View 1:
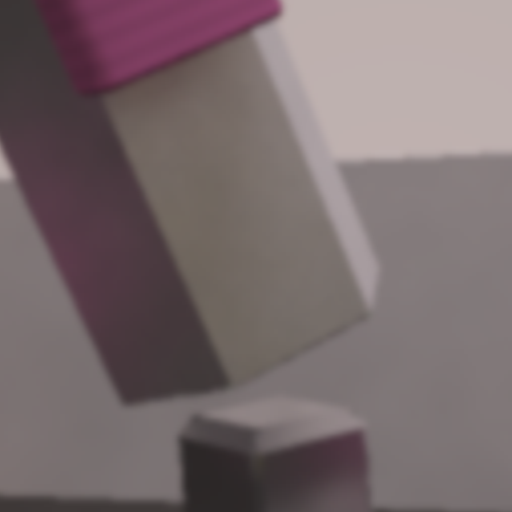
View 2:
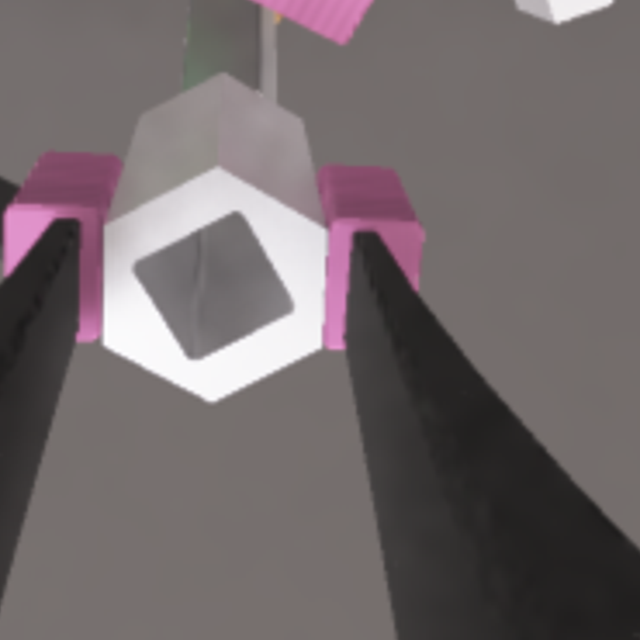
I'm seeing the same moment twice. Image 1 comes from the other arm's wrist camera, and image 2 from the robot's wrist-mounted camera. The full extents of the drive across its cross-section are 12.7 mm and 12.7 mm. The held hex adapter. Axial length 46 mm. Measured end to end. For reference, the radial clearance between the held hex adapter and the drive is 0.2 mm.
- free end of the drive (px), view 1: (269, 411)
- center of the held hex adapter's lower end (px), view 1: (256, 337)
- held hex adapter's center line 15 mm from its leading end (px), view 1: (187, 181)
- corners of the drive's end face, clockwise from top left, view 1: (188, 415), (282, 394), (351, 407), (255, 430)
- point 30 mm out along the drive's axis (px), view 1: (243, 72)
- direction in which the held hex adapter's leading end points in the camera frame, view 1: [0.37, 0.89, 0.25]
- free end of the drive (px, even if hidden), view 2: (229, 139)
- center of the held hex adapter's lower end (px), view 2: (221, 161)
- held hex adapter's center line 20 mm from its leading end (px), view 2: (218, 207)
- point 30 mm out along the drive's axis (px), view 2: (224, 276)
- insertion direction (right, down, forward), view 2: [-0.05, -0.59, 0.81]
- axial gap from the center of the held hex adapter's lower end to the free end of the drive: 0.70 cm
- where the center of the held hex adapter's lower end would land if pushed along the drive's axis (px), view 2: (222, 133)
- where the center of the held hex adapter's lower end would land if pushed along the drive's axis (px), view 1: (262, 415)

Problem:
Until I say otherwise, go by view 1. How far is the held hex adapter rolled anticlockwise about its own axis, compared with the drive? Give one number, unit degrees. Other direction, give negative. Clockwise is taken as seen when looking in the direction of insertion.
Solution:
15

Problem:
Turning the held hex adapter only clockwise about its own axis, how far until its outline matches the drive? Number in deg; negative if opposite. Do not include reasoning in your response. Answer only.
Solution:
15

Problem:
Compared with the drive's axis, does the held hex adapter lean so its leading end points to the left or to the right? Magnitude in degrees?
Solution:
19° right

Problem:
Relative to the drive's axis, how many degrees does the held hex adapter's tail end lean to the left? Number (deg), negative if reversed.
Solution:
19

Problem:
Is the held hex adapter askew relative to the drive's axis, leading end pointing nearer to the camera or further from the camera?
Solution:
further

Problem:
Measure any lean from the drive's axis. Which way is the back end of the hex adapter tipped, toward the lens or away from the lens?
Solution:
Toward the lens

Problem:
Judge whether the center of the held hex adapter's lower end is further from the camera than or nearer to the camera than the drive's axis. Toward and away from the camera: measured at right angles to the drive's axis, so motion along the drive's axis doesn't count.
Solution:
nearer

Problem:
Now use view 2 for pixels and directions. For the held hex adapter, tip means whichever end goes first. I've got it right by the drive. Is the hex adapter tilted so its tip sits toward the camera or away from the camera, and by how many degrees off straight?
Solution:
Tip away from the camera, 20°

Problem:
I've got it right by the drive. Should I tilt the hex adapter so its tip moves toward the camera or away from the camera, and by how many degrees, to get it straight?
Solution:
Tip toward the camera, 20°

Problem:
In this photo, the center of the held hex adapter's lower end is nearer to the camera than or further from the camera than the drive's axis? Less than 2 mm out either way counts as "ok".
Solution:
ok

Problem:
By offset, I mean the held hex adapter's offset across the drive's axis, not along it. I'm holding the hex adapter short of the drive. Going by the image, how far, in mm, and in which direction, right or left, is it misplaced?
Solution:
1.1 mm, left

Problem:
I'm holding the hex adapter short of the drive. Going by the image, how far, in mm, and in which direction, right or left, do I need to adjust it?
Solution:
1.1 mm, right
